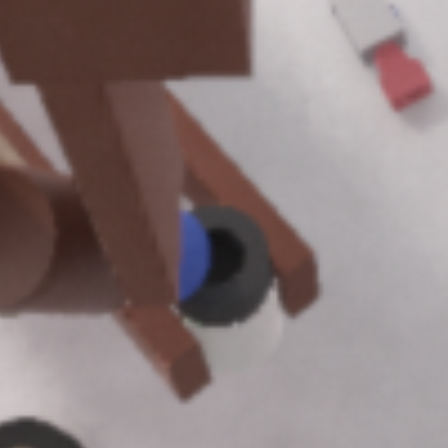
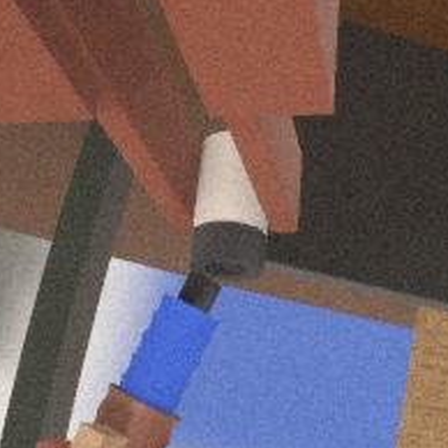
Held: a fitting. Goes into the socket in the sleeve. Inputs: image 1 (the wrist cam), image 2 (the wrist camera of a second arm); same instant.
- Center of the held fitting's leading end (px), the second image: (206, 278)
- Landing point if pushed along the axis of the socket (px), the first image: (185, 264)
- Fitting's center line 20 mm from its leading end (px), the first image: (108, 249)
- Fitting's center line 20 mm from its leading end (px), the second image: (154, 382)
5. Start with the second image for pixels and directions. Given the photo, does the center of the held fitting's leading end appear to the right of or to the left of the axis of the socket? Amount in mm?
3.4 mm left
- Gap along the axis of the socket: 2.0 mm
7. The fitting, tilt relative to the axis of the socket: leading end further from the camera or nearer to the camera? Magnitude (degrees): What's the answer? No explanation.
11 degrees nearer
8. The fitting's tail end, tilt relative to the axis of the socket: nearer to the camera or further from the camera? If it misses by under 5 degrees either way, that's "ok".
Further
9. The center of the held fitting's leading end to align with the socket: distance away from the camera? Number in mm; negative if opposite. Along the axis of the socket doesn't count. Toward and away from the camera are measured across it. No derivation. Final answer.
0.5
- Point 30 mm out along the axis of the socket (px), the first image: (183, 139)
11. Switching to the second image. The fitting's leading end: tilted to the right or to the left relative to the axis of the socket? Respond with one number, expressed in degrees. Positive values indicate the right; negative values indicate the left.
23
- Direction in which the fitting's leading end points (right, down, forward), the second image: [0.42, -0.87, 0.26]
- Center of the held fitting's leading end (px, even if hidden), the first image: (183, 257)
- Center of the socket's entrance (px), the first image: (213, 255)
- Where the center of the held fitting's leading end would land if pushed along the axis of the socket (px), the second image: (207, 267)
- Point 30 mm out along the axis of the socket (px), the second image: (216, 442)
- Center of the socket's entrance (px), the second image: (226, 270)
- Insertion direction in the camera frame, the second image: [0.00, -0.93, 0.37]
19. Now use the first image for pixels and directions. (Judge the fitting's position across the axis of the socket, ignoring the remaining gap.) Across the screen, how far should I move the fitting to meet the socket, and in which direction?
3.4 mm to the right
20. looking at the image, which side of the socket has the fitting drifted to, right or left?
left
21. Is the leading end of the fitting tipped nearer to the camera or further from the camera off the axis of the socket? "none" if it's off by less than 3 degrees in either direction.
Further
